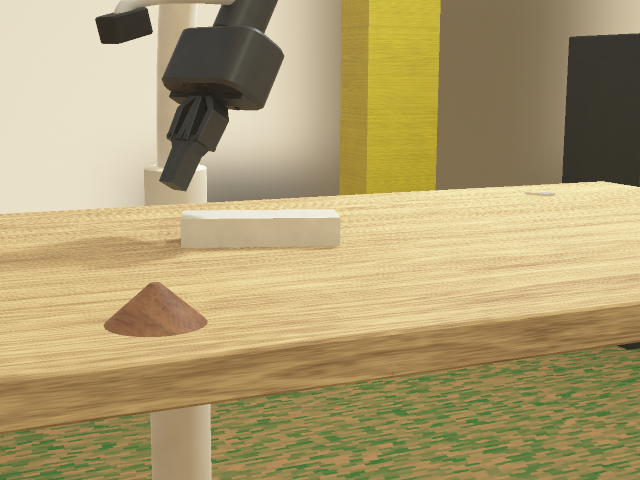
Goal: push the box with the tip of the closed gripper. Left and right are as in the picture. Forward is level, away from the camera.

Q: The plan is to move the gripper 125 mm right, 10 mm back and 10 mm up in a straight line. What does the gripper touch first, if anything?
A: Nothing
